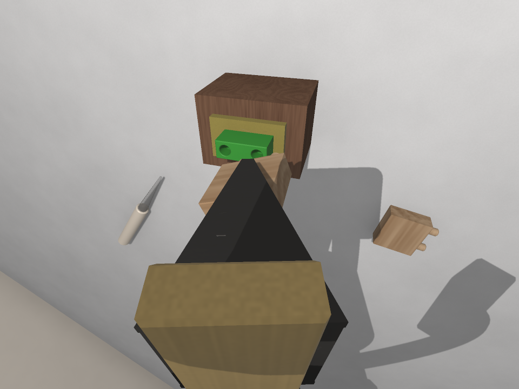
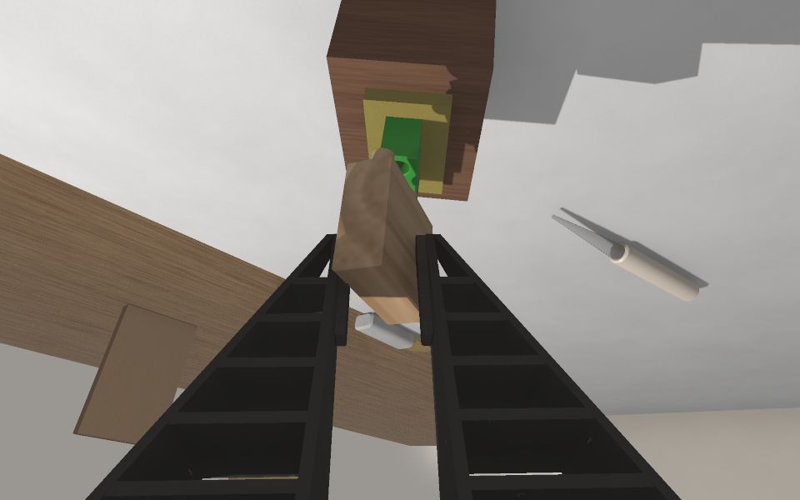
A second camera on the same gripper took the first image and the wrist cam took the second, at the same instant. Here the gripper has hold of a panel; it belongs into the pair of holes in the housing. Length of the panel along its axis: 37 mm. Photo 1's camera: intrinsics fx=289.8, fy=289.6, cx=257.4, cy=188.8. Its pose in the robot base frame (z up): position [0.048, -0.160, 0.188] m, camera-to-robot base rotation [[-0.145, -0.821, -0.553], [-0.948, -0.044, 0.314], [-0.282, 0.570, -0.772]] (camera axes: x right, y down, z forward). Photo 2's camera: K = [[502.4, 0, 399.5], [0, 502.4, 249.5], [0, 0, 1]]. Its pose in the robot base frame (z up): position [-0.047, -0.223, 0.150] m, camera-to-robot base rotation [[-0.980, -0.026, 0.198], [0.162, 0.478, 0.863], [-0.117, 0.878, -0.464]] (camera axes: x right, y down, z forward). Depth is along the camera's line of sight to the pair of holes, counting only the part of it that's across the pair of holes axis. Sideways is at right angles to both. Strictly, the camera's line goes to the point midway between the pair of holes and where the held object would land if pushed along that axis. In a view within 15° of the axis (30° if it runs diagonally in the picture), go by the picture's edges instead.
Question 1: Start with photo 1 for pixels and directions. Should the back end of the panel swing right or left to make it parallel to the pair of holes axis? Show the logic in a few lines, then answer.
Tip at (260,160)
10 mm back along its center line: (254,171)
If it were straight, that would be at (254,170)
The difference has a component of 1.2 px right
At about 2.15 px/mm, that's 1.2 / 2.15 = 0.6 mm
Its back end leans asin(0.6 / 10) = 3° that way, so its tip points left
Answer: left
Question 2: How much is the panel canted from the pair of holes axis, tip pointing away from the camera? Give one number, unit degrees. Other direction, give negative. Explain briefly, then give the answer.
If it were straight, the panel would be seen about 34° from end-on
It's seen about 36° from end-on
Its back end leans 36 - 34 = 2° farther from the camera, so its tip points closer to the camera
Answer: -2
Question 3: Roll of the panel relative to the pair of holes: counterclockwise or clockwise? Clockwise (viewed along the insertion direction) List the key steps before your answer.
Across its tip, its midline runs from (239,163) to (281,156)
Matched to the pair of holes, that would run from (237,157) to (283,163)
So it's rolled about 20° counterclockwise
Answer: counterclockwise
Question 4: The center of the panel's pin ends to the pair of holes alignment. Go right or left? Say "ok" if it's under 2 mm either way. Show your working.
Tip at (260,160), pair of holes at (240,153)
Gap along the axis ≈ 4.3 mm
Pushed straight in, it lands at (262,156)
Its miss has a component of 20.2 px right
Scale that way ≈ 1.98 px/mm
Offset = 20.2 / 1.98 = 10.2 mm
Answer: left
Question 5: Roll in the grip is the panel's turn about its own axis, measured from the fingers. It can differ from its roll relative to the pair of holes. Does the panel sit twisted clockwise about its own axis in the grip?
no
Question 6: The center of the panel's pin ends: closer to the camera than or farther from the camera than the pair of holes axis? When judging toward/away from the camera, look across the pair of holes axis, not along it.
closer
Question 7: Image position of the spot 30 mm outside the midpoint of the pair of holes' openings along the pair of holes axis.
(217,185)
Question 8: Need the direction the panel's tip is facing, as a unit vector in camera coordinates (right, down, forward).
[0.25, -0.62, 0.75]
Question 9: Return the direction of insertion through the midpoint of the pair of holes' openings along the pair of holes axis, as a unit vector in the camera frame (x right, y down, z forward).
[0.28, -0.57, 0.77]
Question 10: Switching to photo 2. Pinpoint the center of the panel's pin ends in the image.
(395,174)
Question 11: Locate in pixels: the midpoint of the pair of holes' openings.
(398,186)
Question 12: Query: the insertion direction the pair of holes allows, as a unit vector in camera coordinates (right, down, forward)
[0.12, -0.88, 0.46]
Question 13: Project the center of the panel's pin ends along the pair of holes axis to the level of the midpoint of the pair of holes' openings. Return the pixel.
(397,161)
